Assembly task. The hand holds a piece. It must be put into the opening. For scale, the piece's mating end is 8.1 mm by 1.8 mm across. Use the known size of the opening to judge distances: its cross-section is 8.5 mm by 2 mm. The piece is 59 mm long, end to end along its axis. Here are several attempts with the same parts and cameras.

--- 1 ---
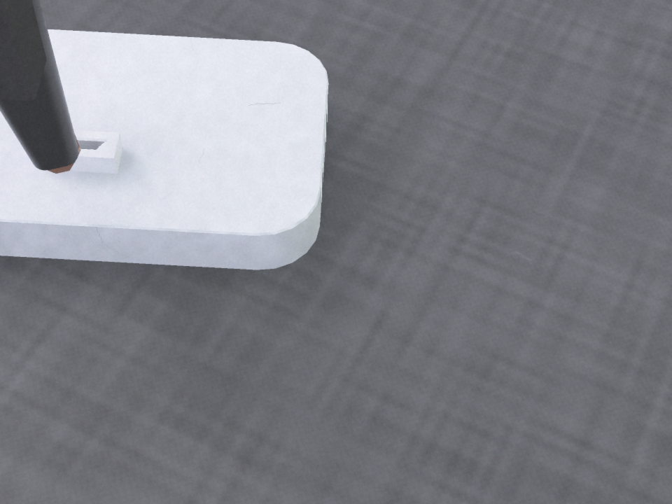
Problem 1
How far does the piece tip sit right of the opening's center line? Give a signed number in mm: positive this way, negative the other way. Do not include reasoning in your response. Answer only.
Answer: -4
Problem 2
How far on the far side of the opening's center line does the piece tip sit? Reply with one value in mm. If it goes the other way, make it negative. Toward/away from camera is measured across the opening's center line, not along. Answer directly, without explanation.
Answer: -9
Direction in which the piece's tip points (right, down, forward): [-0.02, 0.42, 0.91]

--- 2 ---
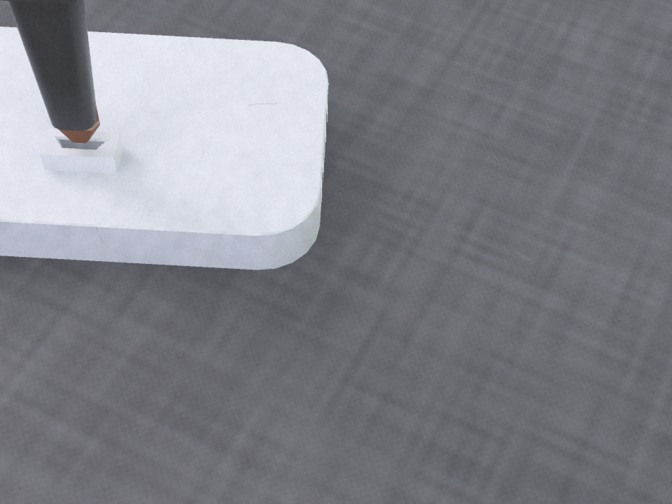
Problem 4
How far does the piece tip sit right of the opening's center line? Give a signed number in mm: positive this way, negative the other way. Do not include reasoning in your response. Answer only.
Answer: 0
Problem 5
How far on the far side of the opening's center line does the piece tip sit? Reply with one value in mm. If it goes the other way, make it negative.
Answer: 0
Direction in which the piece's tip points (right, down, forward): [-0.03, 0.59, 0.80]

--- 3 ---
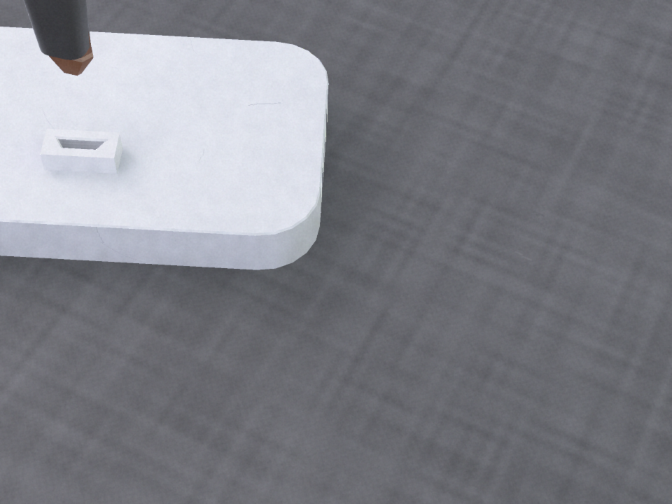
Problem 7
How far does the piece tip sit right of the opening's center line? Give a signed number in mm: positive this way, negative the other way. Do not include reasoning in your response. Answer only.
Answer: +1
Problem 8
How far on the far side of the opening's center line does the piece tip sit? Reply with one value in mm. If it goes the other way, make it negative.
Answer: -3
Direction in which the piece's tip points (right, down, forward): [-0.03, 0.60, 0.80]

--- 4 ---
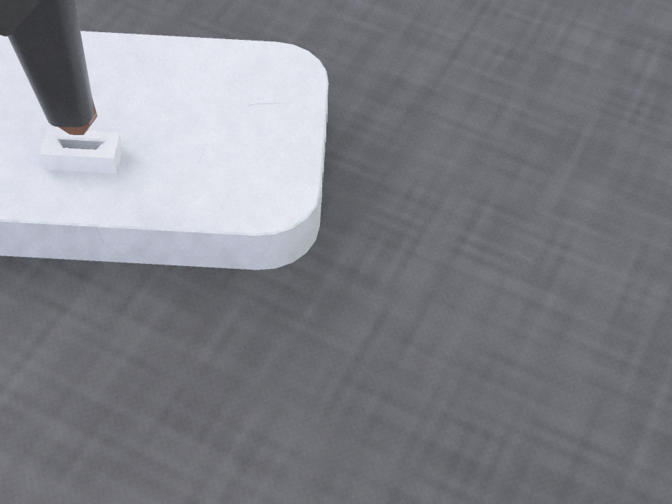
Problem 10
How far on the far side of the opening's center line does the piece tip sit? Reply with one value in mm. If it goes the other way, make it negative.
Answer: -4
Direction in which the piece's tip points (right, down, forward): [-0.02, 0.48, 0.88]

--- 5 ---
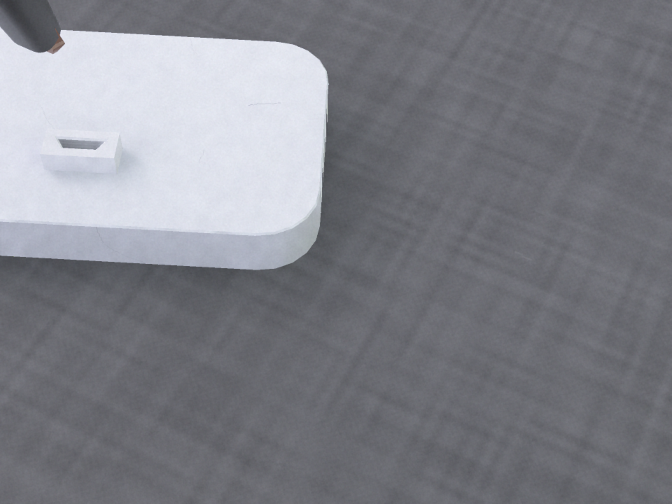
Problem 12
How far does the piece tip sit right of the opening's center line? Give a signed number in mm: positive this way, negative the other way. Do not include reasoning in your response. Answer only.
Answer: -2
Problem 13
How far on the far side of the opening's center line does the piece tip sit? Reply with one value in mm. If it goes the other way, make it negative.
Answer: -1
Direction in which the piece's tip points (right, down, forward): [0.06, 0.28, 0.96]

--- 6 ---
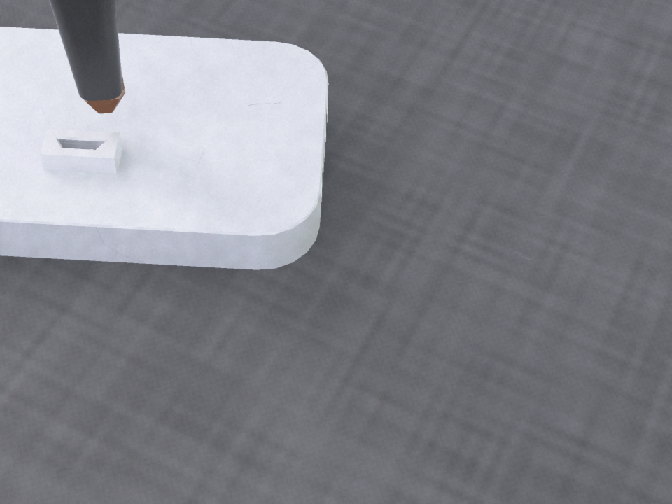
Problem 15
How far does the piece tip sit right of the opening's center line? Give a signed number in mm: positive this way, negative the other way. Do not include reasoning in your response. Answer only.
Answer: +6
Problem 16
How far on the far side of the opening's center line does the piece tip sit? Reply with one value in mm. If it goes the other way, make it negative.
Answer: +5
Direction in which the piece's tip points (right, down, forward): [-0.03, 0.59, 0.80]

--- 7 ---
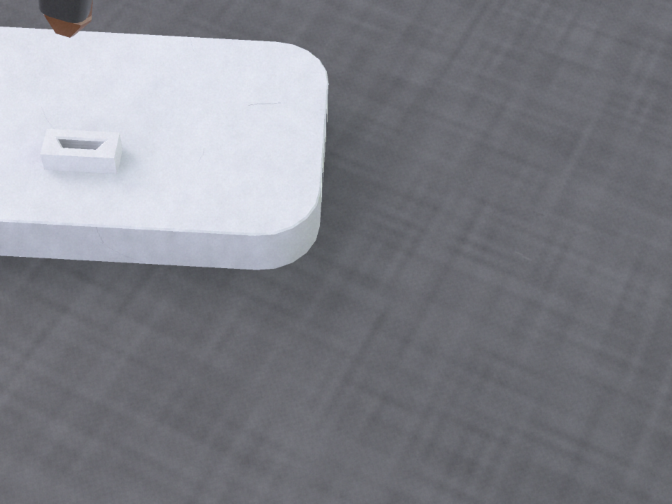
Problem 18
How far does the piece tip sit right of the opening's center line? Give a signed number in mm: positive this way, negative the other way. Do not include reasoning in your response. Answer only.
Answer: +1
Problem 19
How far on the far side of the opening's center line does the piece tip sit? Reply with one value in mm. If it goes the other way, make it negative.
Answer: -1
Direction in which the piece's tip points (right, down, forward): [-0.23, 0.55, 0.80]
